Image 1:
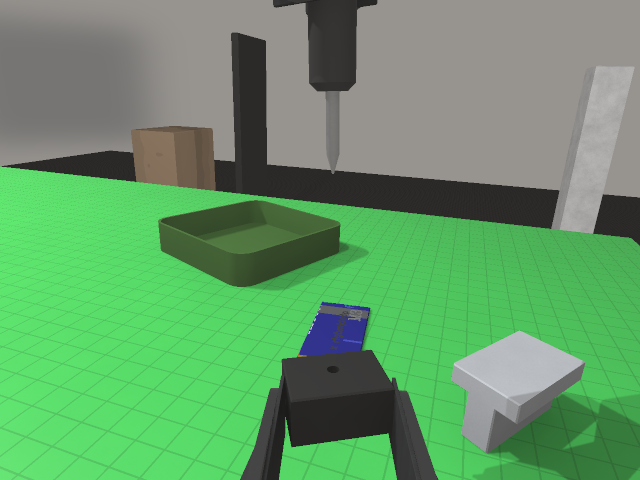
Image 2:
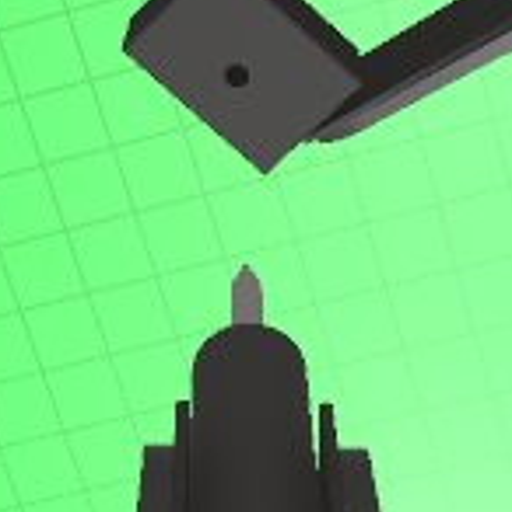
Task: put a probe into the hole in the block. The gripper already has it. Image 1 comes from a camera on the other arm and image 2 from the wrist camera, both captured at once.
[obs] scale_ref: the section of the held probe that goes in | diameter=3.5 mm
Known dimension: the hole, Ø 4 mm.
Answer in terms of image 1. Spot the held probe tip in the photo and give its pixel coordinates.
(332, 173)

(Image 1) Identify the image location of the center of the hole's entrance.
(333, 369)

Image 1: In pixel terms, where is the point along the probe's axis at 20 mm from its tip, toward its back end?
(332, 95)

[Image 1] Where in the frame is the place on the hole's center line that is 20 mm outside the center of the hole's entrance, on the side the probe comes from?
(334, 312)

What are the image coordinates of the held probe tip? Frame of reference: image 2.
(245, 265)

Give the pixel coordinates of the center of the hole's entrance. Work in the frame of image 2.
(236, 76)

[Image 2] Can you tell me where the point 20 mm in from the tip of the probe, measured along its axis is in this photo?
(248, 357)

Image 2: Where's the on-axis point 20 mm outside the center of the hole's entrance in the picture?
(232, 125)

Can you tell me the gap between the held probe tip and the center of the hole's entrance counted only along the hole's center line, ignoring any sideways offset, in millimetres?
63 mm

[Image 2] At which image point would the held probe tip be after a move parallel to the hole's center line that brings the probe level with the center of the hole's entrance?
(255, 73)

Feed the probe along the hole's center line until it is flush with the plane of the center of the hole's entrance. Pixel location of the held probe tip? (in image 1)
(329, 374)

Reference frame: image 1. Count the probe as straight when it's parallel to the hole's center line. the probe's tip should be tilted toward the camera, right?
yes

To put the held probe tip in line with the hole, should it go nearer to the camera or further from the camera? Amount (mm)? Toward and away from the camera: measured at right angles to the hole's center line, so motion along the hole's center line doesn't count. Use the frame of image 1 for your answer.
Further, 3 mm

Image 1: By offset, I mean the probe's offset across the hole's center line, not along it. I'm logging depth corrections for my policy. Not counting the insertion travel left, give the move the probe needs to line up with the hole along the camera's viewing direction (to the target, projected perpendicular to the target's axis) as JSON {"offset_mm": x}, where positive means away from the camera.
{"offset_mm": 3}

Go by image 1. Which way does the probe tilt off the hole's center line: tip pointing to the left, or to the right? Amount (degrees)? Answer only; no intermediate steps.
Right, 1°

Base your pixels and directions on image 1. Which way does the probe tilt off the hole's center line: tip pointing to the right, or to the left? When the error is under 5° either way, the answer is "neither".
neither

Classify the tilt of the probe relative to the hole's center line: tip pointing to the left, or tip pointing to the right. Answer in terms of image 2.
Left

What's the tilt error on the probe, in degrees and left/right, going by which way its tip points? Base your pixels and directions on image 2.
2° left
